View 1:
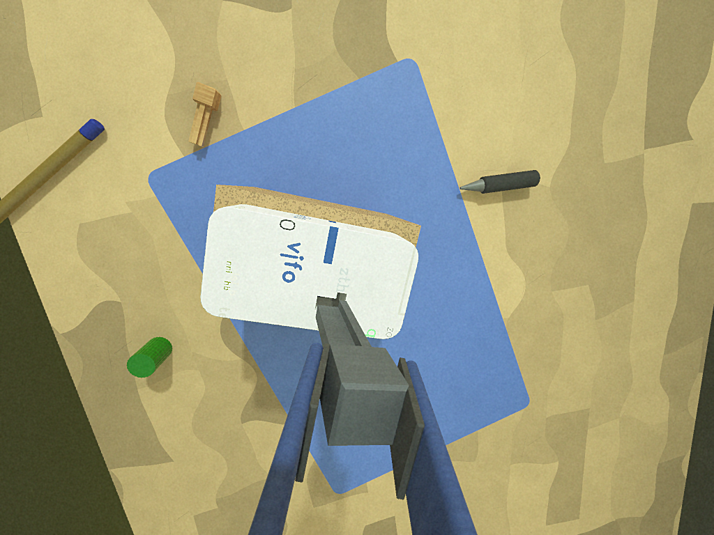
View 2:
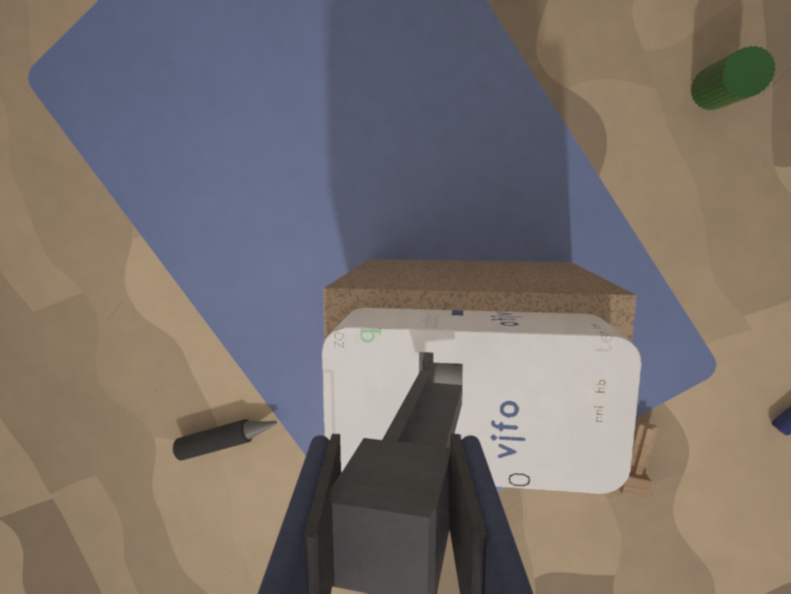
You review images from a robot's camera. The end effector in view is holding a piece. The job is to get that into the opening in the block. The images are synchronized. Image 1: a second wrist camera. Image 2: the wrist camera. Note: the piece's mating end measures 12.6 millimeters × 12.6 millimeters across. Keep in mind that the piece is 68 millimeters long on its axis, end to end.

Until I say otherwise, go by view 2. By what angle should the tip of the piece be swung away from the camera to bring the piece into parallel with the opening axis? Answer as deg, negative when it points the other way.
0.8
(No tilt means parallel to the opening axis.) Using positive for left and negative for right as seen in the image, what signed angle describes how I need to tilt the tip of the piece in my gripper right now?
6.5°
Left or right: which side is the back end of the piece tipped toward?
Left
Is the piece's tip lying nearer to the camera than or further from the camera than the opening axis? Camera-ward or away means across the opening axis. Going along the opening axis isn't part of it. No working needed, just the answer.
Further
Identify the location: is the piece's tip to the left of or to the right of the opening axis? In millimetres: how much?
Right, 0.7 mm
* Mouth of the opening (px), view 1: [330, 305]
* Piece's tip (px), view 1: [330, 312]
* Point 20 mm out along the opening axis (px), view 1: [331, 321]
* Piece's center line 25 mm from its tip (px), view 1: [339, 337]
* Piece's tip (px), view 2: [441, 392]
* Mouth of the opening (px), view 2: [440, 373]
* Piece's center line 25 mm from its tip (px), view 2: [426, 430]
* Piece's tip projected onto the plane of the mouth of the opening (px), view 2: [442, 377]
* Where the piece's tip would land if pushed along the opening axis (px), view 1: [329, 302]
